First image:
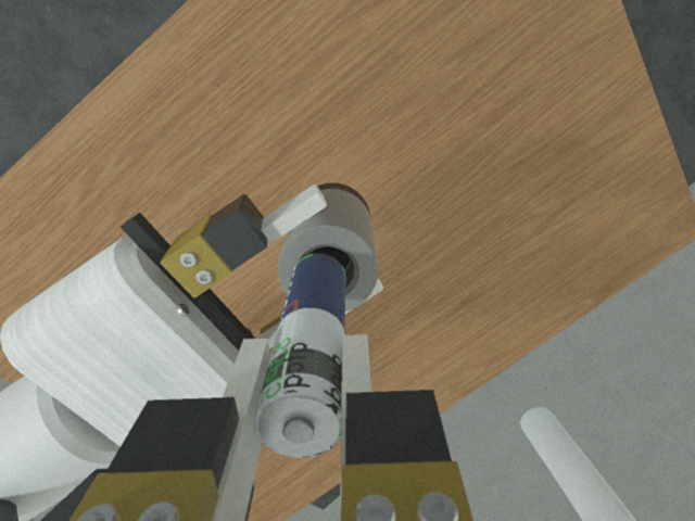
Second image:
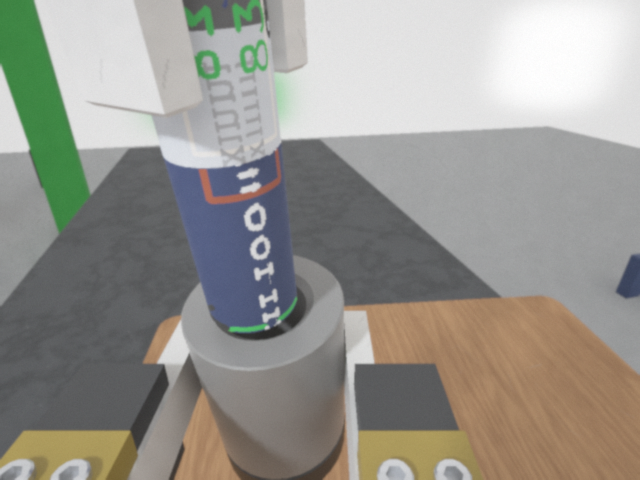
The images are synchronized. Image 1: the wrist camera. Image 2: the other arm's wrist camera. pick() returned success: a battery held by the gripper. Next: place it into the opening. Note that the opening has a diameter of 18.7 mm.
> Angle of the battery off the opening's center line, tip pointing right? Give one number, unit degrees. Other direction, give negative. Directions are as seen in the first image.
0
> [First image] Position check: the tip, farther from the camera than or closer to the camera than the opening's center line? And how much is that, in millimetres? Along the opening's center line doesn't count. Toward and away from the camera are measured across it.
Farther, 0.5 mm
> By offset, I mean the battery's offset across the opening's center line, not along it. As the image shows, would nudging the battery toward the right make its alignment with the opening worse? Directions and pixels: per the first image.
No
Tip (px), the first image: [319, 276]
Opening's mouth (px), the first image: [327, 272]
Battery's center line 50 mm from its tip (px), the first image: [305, 377]
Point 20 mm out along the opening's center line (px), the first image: [325, 303]
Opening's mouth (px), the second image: [263, 301]
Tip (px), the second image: [253, 300]
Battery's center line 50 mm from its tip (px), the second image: [201, 31]
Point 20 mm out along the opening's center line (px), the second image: [250, 224]
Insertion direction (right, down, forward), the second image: [0.03, 0.82, 0.58]
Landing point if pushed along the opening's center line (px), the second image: [255, 309]
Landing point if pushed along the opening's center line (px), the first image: [319, 273]
